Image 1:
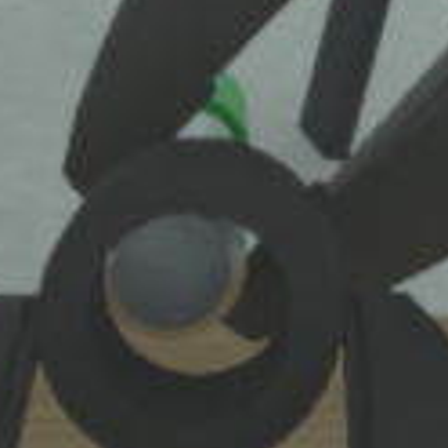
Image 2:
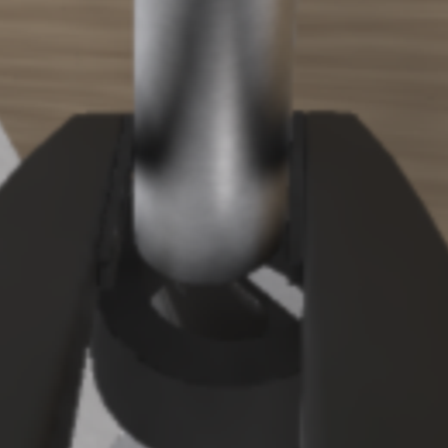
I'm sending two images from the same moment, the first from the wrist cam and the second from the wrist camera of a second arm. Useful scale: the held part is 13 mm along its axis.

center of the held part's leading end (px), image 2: (234, 258)
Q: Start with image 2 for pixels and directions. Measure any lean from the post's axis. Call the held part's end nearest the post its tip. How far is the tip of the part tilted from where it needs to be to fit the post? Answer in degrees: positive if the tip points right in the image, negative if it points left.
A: +2°
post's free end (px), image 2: (211, 237)
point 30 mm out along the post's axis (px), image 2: (206, 416)
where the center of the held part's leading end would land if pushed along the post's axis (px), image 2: (235, 249)
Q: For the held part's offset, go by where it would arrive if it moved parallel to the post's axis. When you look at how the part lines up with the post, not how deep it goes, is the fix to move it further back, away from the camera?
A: Yes
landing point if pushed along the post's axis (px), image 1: (200, 274)
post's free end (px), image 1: (171, 269)
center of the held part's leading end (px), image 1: (199, 277)
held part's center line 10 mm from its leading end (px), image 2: (230, 316)
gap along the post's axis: 1 mm
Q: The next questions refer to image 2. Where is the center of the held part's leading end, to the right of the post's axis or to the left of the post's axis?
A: right
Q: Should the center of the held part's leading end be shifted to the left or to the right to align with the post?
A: left
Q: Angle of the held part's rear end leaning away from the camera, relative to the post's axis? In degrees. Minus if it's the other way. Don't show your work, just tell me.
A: 3
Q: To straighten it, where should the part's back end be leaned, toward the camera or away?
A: It should be leaned toward the camera.
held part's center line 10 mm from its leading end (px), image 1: (192, 307)
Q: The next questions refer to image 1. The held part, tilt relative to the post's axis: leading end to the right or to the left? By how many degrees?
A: right, 4°
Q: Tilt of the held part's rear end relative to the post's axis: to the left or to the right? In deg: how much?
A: left, 4°
